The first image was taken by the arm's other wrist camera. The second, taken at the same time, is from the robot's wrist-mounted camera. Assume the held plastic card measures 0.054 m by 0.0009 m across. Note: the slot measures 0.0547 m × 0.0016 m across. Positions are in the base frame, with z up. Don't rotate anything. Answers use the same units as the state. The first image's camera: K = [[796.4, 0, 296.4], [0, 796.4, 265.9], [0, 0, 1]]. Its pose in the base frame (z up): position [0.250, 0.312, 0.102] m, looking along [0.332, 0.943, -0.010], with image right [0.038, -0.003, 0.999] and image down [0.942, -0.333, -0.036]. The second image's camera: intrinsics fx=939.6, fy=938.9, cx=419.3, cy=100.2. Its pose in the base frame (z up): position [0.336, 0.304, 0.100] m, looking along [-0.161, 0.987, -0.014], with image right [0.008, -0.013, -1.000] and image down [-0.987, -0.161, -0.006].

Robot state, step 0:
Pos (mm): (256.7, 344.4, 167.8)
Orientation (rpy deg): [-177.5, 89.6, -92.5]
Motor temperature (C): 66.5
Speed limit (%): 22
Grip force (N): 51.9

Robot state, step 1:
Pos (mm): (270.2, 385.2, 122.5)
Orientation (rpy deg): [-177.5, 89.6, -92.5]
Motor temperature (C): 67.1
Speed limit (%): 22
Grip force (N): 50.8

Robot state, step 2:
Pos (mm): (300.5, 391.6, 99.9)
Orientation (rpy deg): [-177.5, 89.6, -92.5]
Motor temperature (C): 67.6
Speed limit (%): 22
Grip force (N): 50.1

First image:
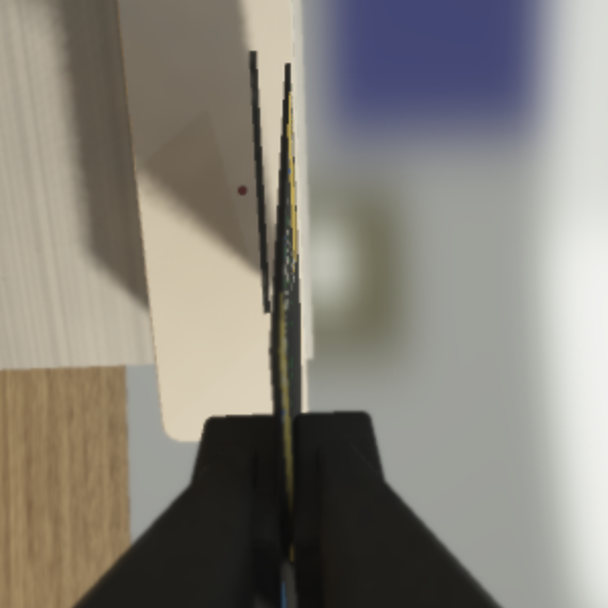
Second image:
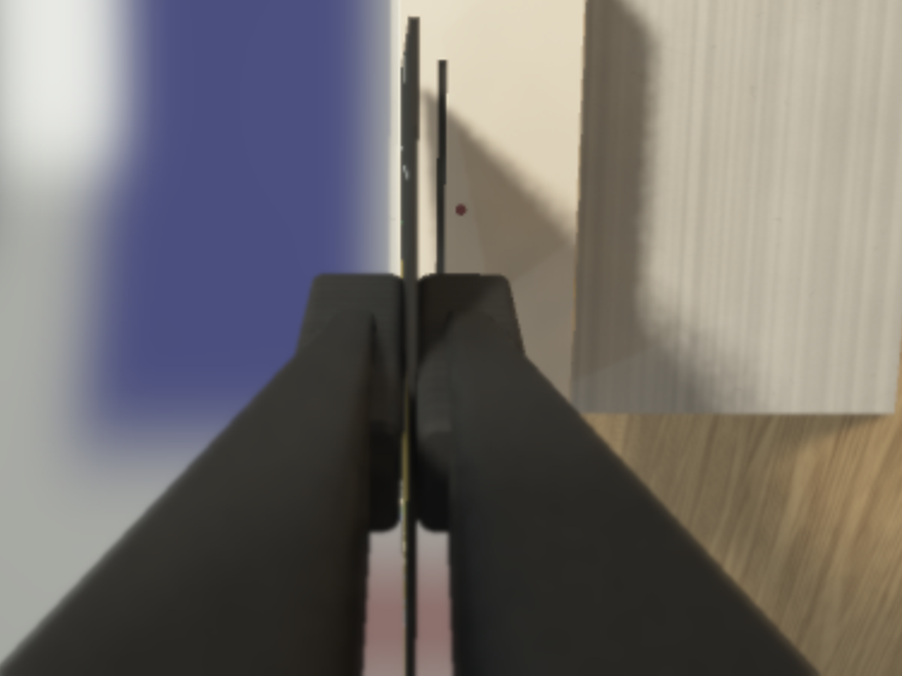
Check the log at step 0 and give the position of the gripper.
(256.7, 344.4, 167.8)
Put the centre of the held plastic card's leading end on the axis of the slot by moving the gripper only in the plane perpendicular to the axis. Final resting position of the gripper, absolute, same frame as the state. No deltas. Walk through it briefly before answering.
Now at (300.5, 391.6, 99.9)
Move by (-0.3, 0.0, -6.9)
x: 300.5 - 0.3 = 300.2
y: 391.6 + 0.0 = 391.6
z: 99.9 - 6.9 = 93.0
Final answer: (300.2, 391.6, 93.0)
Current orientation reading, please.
[-177.5, 89.6, -92.5]
